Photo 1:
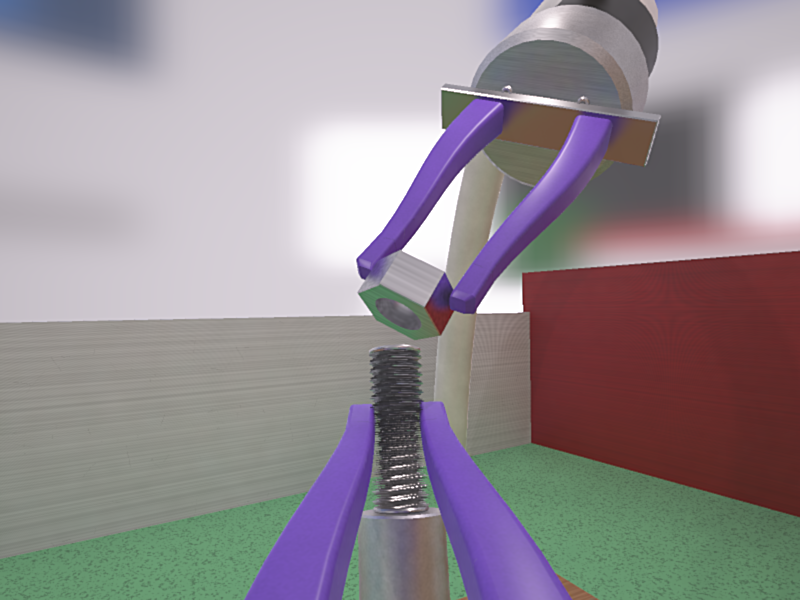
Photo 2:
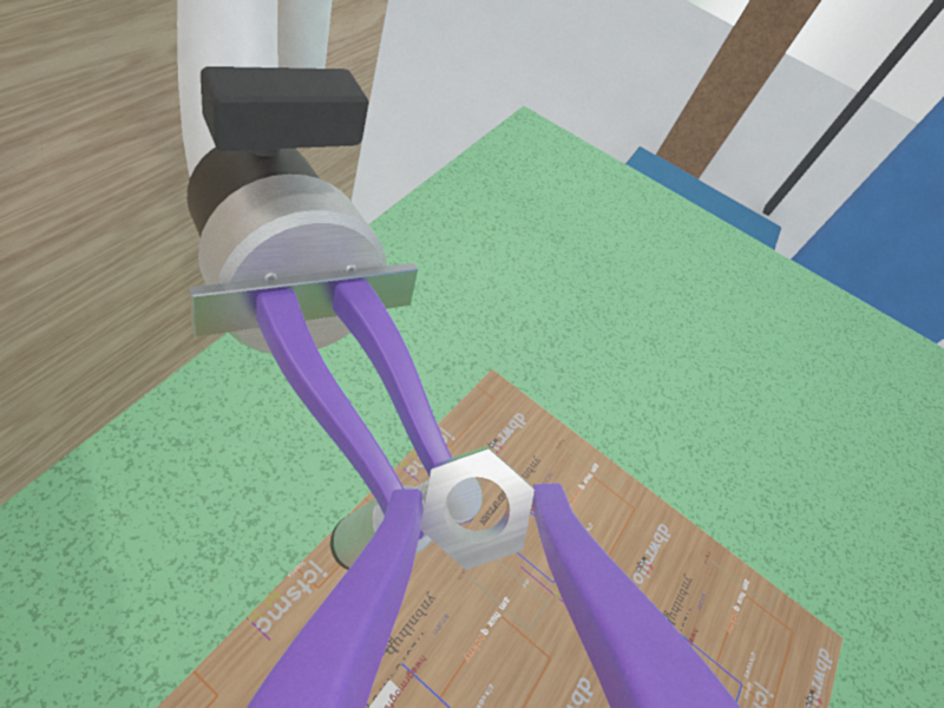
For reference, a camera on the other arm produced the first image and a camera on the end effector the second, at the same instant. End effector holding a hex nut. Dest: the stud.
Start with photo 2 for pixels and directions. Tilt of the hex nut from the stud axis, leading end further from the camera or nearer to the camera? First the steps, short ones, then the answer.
Leading end at (476, 500)
10 mm back along its center line: (477, 506)
If it were straight, that would be at (493, 492)
The difference has a component of 18.0 px nearer to the camera
At about 3.48 px/mm, that's 18.0 / 3.48 = 5.2 mm
Its back end leans asin(5.2 / 10) = 31° that way, so its leading end points further from the camera
=> Further
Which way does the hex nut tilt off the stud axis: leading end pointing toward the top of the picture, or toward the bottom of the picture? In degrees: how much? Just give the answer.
Up, 8°
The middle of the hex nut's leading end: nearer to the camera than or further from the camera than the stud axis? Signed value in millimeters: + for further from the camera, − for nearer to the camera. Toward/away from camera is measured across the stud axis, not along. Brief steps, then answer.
Photo 2: leading end at (476, 500), stud at (458, 494)
Photo 1: leading end at (398, 314), stud at (394, 349)
Let g be the gap along the axis, d the offset away from photo 2's camera, and s the offset downward in photo 2
s ≈ 3.4 mm
In photo 2 it looks 3.7 mm out along the axis: 0.45 g + 0.89 d - 0.02 s = 3.7
In photo 1 it looks 10.8 mm out along the axis: 0.98 g + 0.02 d - 0.19 s = 10.8
Solving: g = 11.7 mm, d = -1.7 mm
=> -1.7
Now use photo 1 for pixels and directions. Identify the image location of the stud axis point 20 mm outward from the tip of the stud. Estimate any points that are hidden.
(392, 285)
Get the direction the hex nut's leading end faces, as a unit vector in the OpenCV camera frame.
[-0.48, 0.78, -0.41]
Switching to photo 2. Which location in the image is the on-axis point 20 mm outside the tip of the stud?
(490, 479)
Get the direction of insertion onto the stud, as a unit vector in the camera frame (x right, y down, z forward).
[-0.41, 0.38, 0.83]
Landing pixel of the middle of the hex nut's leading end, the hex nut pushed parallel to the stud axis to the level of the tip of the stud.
(458, 507)
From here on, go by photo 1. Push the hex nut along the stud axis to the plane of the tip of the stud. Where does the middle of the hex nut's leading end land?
(399, 351)
